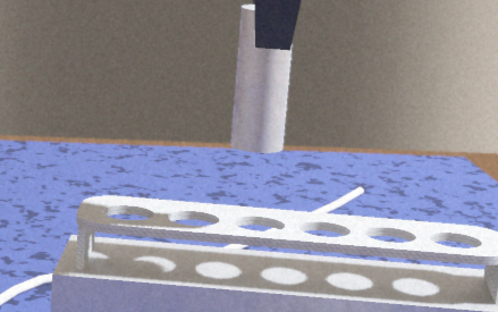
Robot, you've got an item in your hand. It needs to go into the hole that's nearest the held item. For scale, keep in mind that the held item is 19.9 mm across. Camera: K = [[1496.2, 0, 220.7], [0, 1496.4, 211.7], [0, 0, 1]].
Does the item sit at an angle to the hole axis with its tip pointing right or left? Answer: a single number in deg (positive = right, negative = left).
0

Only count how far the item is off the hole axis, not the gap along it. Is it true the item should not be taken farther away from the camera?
No

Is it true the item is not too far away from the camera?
Yes

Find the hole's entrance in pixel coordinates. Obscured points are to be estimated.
(259, 223)

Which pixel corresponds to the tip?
(256, 146)

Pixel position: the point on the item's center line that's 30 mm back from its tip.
(263, 69)

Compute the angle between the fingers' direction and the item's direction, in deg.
1 degree

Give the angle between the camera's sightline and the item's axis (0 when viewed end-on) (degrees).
78 degrees

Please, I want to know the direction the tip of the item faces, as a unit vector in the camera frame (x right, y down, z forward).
[-0.08, 0.96, 0.26]

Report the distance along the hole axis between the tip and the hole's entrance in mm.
31 mm

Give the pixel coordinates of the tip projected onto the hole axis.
(265, 146)

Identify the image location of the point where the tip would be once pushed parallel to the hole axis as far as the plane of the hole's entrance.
(250, 224)
